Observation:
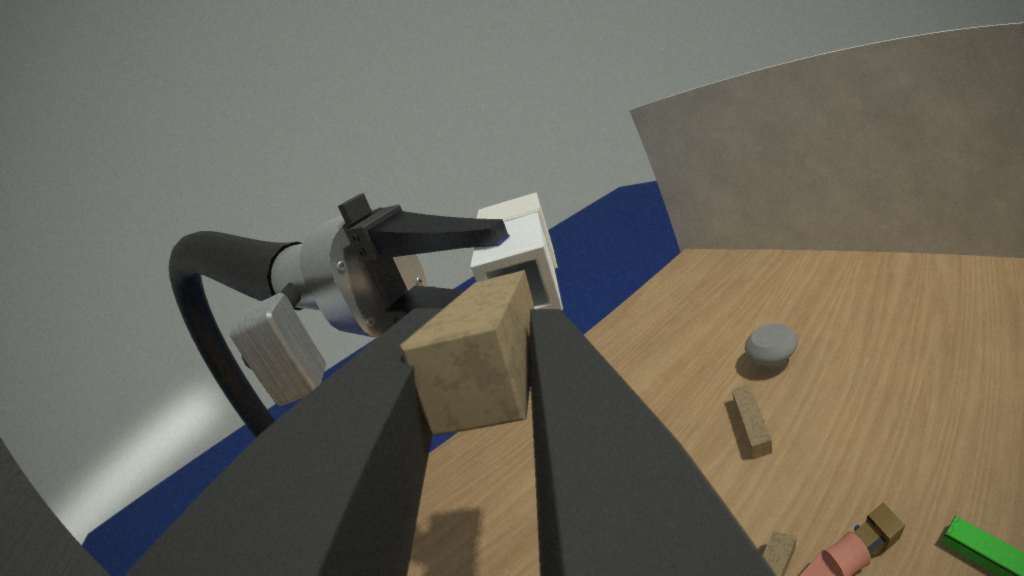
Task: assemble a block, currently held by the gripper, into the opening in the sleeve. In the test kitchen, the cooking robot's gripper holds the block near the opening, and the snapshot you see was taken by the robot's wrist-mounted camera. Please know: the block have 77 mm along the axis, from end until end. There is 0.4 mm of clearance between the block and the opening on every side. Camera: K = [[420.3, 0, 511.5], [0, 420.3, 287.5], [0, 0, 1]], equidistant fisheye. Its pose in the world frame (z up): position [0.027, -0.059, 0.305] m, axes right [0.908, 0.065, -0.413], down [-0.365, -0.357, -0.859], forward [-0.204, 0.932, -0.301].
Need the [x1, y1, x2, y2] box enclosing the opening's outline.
[485, 260, 548, 316]
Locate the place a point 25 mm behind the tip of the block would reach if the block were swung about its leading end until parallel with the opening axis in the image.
(505,342)
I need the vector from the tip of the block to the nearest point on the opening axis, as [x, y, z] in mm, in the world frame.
[3.5, 0.3, -2.1]
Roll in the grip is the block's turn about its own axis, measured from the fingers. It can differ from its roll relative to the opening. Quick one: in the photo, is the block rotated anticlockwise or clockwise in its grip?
It's rotated anticlockwise in its grip.
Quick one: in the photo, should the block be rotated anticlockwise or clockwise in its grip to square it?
It should be rotated clockwise in its grip.
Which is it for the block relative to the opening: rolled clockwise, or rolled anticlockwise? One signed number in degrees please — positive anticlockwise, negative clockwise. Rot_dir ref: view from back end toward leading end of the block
-2
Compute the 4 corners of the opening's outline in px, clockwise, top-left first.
(485,274), (535,260), (548,303), (501,316)
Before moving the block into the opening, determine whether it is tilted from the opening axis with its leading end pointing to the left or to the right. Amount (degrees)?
5° right
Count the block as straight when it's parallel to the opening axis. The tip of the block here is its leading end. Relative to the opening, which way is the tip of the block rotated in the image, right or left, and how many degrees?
Right, 5 degrees
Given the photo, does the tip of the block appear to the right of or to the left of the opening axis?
left
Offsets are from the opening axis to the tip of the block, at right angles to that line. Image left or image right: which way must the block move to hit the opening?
Image right
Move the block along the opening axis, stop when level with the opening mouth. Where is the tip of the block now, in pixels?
(506,287)
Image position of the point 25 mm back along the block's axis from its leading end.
(498,316)
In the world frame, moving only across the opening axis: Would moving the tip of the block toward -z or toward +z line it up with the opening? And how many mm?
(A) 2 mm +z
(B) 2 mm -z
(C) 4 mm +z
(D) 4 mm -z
B
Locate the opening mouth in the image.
(518,289)
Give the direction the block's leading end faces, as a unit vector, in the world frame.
[-0.07, 0.98, -0.20]
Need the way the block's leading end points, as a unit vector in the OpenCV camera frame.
[0.08, -0.15, 0.98]
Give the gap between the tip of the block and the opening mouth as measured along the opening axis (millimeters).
10
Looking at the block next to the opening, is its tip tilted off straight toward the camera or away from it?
Its tip is tilted off away from the camera.
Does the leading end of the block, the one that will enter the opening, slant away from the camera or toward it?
away
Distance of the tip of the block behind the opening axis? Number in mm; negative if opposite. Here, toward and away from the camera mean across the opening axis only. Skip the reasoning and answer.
0
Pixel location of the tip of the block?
(506,300)
